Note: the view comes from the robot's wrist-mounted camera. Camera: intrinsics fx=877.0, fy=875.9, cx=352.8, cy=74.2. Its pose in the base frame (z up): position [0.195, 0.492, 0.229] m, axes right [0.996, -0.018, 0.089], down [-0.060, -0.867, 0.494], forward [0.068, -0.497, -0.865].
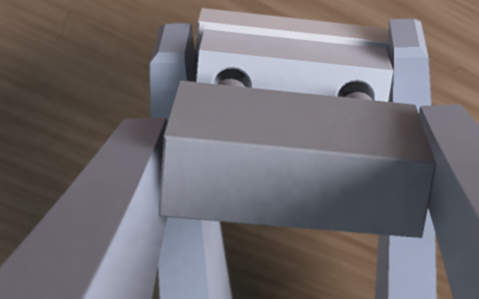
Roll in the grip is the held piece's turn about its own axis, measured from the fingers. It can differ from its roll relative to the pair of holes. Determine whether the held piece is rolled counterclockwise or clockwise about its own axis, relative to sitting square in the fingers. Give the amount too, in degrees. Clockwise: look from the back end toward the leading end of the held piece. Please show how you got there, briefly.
Across its leading end, its midline runs from (212, 92) to (373, 108)
Square in the fingers, that would run from (212, 104) to (374, 97)
So it's rolled about 9° clockwise
=> clockwise, 9°
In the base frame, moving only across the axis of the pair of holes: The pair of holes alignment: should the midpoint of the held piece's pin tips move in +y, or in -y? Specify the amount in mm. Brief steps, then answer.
Move right ≈ 0.0 mm, along [1.00, 0.00, 0.00]
Move away from the camera ≈ -0.1 mm, along [0.00, -0.99, 0.16]
y: 0.0 × 0.0 + -0.1 × -0.99 = 0.1 mm
=> +y, 0.1 mm
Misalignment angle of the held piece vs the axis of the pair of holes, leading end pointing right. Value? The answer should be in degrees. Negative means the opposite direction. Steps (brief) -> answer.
Leading end at (294, 100)
30 mm back along its center line: (296, 167)
If it were straight, that would be at (297, 167)
The difference has a component of 1.0 px left
At about 5.87 px/mm, that's 1.0 / 5.87 = 0.2 mm
Its back end leans asin(0.2 / 30) = 0° that way
=> 0
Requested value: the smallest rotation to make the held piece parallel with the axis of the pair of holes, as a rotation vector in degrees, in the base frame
[0, 0, 0]
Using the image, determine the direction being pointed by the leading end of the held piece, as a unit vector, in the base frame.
[0.01, -0.16, -0.99]
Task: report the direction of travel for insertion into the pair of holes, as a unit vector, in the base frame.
[0.00, -0.16, -0.99]
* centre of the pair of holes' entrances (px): (293, 92)
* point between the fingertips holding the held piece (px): (295, 144)
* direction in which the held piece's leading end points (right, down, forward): [-0.08, -0.35, 0.93]
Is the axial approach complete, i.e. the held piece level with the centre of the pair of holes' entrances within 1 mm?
no
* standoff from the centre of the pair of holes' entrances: 4.7 mm
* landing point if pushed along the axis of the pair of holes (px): (293, 92)
